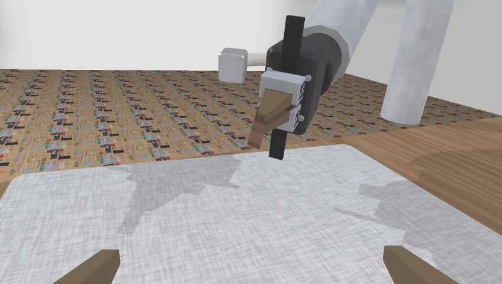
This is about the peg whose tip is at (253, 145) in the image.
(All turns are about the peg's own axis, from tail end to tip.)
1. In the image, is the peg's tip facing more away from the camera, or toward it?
toward
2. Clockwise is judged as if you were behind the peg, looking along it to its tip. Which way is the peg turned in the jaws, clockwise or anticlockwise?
anticlockwise
